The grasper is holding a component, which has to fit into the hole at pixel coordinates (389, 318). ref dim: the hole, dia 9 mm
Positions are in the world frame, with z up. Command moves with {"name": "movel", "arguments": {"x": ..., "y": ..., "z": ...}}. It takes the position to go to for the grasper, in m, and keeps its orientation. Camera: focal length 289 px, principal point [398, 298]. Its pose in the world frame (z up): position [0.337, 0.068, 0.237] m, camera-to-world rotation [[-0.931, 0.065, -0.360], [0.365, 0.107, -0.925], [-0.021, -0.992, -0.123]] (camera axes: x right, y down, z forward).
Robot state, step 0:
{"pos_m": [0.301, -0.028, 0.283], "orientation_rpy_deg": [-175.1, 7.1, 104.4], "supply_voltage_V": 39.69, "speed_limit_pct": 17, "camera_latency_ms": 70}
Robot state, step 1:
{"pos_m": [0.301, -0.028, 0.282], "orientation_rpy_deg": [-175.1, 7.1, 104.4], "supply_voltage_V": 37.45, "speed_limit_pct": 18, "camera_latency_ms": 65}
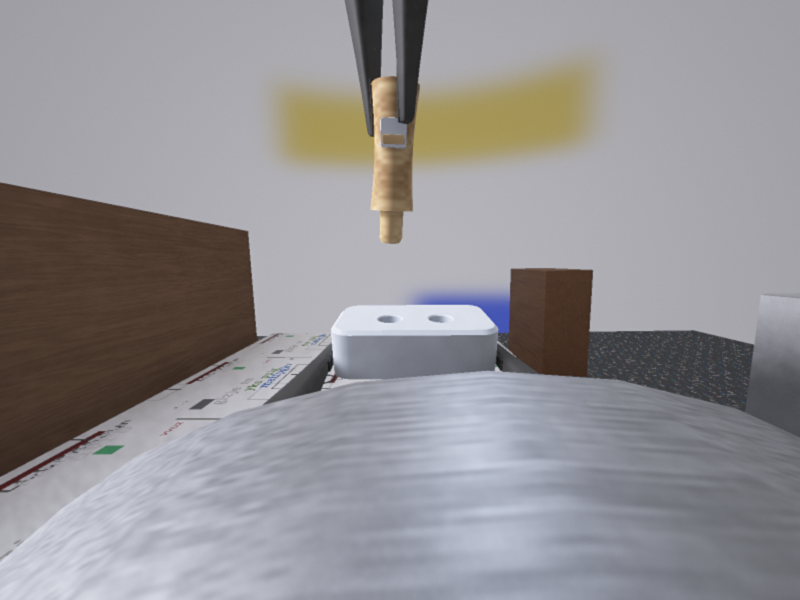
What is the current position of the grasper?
[0.301, -0.028, 0.282]

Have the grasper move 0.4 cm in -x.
{"name": "movel", "arguments": {"x": 0.297, "y": -0.028, "z": 0.282}}

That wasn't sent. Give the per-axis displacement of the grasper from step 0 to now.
[0.000, 0.000, -0.001]

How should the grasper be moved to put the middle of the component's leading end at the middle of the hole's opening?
{"name": "movel", "arguments": {"x": 0.304, "y": -0.024, "z": 0.253}}
